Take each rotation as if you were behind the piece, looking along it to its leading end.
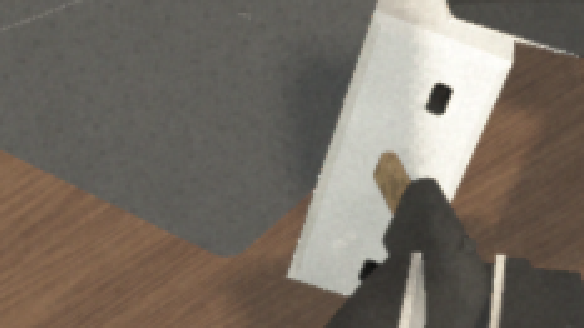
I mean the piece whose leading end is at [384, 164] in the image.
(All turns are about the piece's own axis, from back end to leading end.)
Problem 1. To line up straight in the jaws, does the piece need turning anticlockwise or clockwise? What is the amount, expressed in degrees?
Anticlockwise, 26.4 deg
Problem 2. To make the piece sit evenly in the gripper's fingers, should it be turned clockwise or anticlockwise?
Anticlockwise
